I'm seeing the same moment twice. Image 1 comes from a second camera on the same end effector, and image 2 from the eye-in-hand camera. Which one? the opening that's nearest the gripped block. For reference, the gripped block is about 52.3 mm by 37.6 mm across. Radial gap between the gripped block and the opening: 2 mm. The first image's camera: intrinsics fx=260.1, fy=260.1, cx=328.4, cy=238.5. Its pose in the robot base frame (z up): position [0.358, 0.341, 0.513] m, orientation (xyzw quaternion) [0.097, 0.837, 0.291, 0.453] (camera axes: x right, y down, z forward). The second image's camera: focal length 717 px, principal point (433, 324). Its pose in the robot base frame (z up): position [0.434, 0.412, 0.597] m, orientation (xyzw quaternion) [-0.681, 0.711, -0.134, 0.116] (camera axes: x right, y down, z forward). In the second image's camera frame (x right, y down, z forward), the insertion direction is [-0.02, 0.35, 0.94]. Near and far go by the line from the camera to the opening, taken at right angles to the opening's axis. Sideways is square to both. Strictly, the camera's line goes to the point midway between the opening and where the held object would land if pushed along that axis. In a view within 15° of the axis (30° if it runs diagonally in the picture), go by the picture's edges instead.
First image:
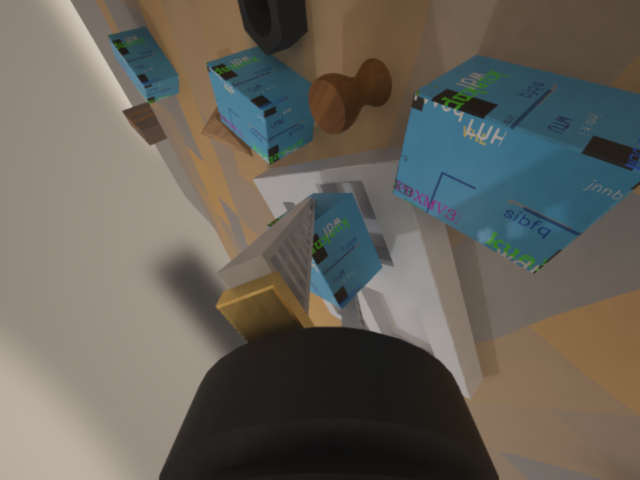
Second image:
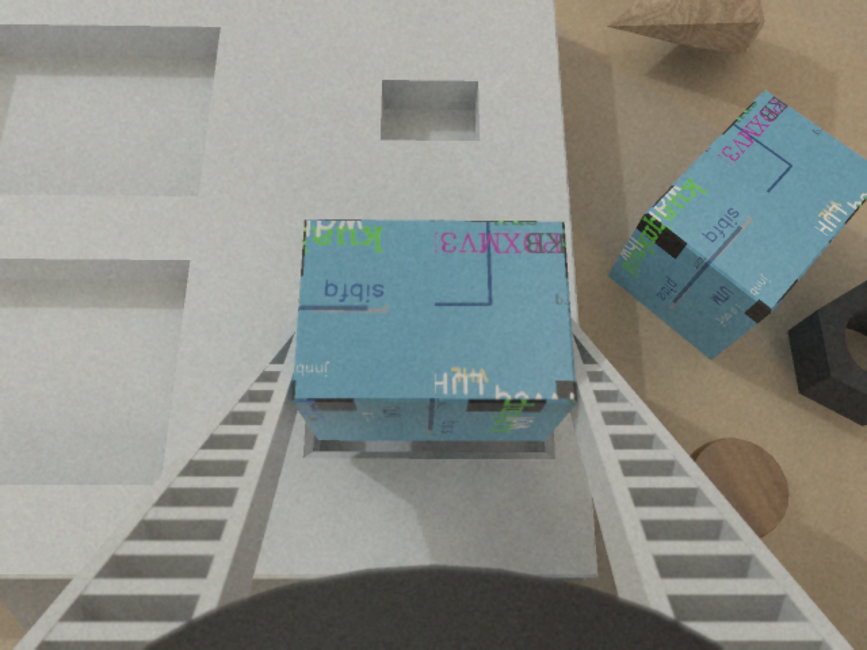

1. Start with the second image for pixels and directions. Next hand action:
It's lined up and straight, so push it straight in.
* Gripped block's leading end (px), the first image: (347, 229)
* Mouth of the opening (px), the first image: (353, 224)
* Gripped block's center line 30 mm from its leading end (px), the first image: (313, 257)
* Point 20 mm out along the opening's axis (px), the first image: (331, 242)
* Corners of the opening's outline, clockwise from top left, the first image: (317, 185), (360, 184), (391, 264), (348, 252)
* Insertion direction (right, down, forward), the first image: [0.70, -0.58, 0.42]
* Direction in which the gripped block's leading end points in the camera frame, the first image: [0.70, -0.58, 0.42]
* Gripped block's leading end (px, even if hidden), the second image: (431, 363)
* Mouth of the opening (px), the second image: (429, 367)
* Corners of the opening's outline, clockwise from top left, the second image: (321, 290), (537, 291), (546, 450), (311, 450)
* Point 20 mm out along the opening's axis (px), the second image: (430, 341)
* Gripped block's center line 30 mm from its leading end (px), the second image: (434, 320)
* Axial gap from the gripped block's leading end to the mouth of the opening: 6.1 mm
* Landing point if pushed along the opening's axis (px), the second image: (431, 371)
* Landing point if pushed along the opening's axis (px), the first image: (354, 223)
